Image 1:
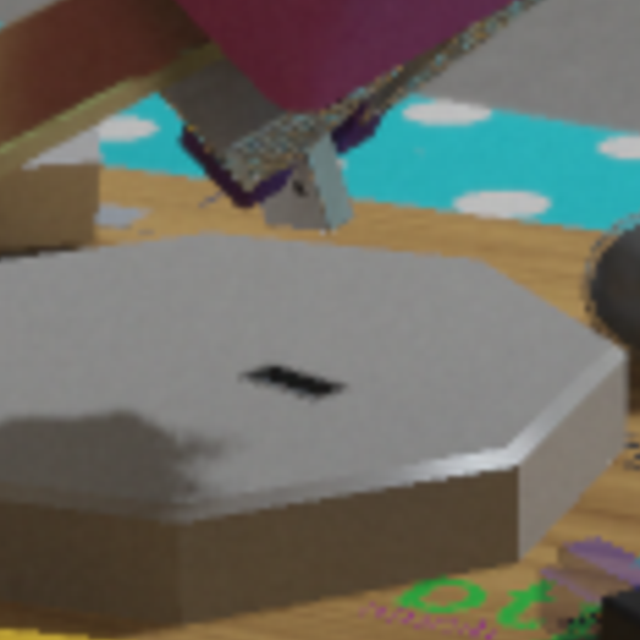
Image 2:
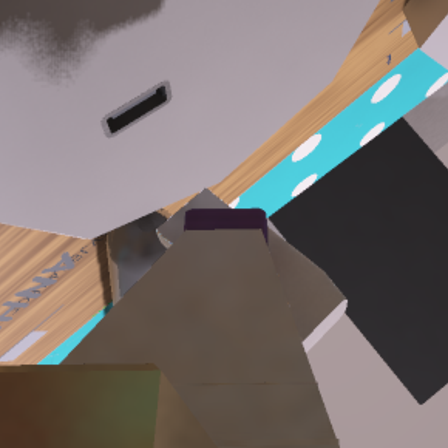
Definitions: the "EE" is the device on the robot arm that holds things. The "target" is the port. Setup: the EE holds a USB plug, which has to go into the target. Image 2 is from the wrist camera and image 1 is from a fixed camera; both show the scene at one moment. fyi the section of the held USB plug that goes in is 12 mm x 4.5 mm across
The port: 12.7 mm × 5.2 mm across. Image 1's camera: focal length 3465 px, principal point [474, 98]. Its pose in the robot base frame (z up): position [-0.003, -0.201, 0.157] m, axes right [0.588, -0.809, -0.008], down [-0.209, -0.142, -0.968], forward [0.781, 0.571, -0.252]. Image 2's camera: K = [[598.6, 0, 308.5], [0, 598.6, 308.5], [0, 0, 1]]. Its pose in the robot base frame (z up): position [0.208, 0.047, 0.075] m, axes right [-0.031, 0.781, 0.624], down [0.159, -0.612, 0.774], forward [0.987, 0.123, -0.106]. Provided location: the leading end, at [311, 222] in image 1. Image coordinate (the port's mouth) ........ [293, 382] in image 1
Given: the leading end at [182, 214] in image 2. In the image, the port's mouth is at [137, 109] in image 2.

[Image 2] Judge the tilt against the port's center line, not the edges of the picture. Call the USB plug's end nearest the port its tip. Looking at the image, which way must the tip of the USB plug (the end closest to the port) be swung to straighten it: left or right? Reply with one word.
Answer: right

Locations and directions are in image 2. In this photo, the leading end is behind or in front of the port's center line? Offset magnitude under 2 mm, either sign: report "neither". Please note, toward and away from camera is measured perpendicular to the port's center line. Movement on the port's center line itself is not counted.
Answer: In front

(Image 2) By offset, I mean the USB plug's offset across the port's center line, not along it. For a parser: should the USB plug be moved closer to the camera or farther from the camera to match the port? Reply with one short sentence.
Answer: It should be moved farther from the camera.

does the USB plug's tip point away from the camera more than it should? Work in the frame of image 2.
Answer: yes

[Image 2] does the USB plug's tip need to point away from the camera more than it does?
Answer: no

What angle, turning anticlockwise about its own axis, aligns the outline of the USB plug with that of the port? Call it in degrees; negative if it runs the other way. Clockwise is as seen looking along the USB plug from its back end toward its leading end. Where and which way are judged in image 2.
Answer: 2

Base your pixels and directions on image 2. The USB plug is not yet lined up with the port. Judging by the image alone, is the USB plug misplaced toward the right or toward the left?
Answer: Toward the left
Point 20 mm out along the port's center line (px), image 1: [289, 229]
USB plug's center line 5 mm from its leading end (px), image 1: [299, 185]
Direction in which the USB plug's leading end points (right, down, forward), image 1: [0.26, 0.92, 0.30]
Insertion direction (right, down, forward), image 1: [0.01, 0.97, 0.25]
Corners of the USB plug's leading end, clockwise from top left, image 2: [154, 229], [205, 186], [209, 200], [160, 243]
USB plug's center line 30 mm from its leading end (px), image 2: [308, 319]
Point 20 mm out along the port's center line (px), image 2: [202, 190]
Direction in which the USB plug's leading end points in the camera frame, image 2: [-0.74, -0.61, 0.28]
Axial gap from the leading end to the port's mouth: 23 mm
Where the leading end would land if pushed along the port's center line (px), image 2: [107, 119]
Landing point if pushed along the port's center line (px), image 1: [314, 397]

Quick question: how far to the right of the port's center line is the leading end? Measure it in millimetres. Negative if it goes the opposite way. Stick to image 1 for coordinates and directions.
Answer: 3

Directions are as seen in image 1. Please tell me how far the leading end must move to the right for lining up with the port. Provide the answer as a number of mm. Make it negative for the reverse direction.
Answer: -3

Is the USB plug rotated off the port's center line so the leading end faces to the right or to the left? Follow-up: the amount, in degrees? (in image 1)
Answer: Right, 15°

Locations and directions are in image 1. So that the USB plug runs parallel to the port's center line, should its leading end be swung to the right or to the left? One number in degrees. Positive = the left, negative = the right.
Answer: 15
